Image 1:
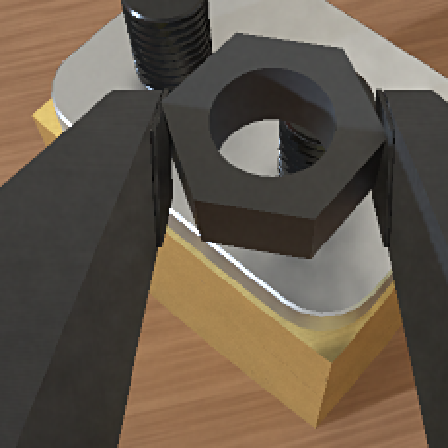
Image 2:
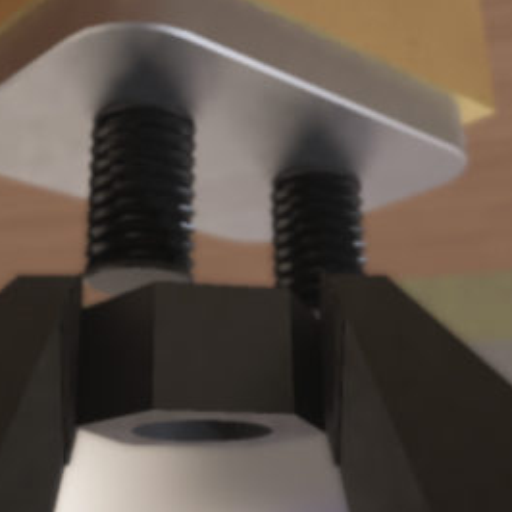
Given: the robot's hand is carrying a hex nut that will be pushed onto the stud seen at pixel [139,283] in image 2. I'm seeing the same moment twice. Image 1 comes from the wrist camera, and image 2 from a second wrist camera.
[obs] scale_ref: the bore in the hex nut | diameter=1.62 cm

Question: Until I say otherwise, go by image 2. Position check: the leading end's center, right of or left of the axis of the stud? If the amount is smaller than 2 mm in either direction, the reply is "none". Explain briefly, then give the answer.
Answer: Leading end at x=202, y=313, stud at x=139, y=283
Gap along the axis ≈ 8.6 mm
Pushed straight on, it lands at x=202, y=245
Its miss has a component of 62.3 px right
Scale that way ≈ 7.62 px/mm
Offset = 62.3 / 7.62 = 8.2 mm
Final answer: Right
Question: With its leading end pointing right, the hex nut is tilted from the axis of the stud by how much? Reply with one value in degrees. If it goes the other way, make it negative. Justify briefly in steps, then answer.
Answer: Leading end at x=202, y=313
10 mm back along its center line: x=202, y=399
If it were straight, that would be at x=202, y=399
The difference has a component of 0.0 px right
At about 8.65 px/mm, that's 0.0 / 8.65 = 0.0 mm
Its rear end leans asin(0.0 / 10) = 0° that way
Final answer: 0
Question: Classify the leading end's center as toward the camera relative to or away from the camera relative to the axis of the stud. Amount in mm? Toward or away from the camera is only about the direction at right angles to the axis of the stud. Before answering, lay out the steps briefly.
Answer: Image 2: leading end at x=202, y=313, stud at x=139, y=283
Image 1: leading end at x=272, y=168, stud at x=327, y=101
Let g be the gap along the axis, d the offset away from image 2's camera, and s the offset to the right in image 2
s ≈ 8.2 mm
In image 2 it looks 3.4 mm out along the axis: 0.96 g + 0.28 d - 0.01 s = 3.4
In image 1 it looks -10.3 mm out along the axis: 0.53 g + 0.85 d - 0.07 s = -10.3
Solving: g = 8.5 mm, d = -16.8 mm
Final answer: Toward, 16.8 mm
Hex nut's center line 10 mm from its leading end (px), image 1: x=272, y=134
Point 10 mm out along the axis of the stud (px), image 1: x=331, y=66
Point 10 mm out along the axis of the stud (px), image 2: x=136, y=356
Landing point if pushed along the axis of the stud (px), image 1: x=272, y=194
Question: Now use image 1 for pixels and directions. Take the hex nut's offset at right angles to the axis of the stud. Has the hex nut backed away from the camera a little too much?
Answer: No
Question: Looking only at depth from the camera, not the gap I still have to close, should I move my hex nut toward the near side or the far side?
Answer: Toward the far side.
